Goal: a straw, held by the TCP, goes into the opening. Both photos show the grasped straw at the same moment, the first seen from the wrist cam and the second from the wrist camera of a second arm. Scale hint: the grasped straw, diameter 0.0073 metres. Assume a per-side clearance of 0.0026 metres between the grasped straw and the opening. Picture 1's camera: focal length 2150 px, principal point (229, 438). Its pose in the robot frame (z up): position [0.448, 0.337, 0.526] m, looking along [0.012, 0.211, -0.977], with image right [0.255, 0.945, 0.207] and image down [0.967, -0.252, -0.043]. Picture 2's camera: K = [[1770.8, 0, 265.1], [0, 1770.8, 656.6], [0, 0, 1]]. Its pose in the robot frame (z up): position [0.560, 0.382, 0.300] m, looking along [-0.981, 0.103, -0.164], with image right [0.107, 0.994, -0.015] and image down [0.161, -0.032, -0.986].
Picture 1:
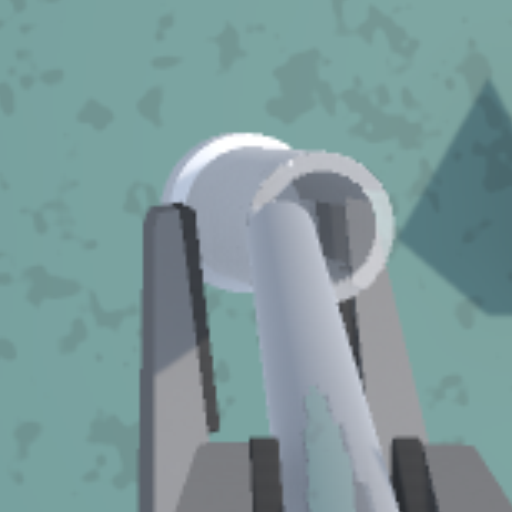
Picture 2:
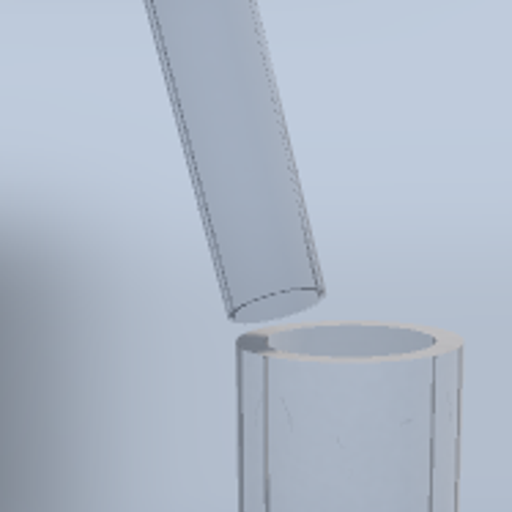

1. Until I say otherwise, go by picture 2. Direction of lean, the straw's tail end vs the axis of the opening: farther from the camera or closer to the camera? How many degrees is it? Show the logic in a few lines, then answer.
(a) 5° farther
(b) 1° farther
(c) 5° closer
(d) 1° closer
If it were straight, the straw would be seen about 81° from end-on
It's seen about 76° from end-on
Its tail end leans 81 - 76 = 5° closer to the camera, so its tip points farther from the camera
=> c
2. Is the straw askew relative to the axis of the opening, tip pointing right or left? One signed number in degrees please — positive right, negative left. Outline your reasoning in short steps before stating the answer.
Tip at (277, 305)
10 mm back along its center line: (242, 167)
If it were straight, that would be at (276, 161)
The difference has a component of 33.4 px left
At about 14.37 px/mm, that's 33.4 / 14.37 = 2.3 mm
Its tail end leans asin(2.3 / 10) = 13° that way, so its tip points right
=> 13
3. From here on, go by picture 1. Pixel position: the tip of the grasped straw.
(281, 234)
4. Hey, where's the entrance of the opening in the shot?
(321, 228)
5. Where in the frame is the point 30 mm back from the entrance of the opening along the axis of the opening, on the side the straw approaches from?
(409, 246)
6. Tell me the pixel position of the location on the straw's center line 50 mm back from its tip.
(302, 339)
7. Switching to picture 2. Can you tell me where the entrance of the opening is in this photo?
(349, 340)
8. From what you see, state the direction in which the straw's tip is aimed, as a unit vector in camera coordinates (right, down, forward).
[0.24, 0.87, 0.43]
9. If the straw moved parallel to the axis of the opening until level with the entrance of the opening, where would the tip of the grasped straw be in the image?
(277, 340)
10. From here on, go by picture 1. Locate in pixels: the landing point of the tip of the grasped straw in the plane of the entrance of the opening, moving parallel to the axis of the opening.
(274, 232)
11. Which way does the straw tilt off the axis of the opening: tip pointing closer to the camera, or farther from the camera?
Farther
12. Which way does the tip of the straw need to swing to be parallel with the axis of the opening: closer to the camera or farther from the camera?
Closer
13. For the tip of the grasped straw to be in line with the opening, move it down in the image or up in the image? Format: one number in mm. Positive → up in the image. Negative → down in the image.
1.5
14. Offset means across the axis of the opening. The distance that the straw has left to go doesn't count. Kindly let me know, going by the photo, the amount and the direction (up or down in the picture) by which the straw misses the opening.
Down, 1.5 mm
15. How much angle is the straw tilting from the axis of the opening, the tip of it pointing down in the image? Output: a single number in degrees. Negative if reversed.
-9
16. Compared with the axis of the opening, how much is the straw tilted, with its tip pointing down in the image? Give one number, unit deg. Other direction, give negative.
-9
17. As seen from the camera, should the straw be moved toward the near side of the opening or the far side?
far
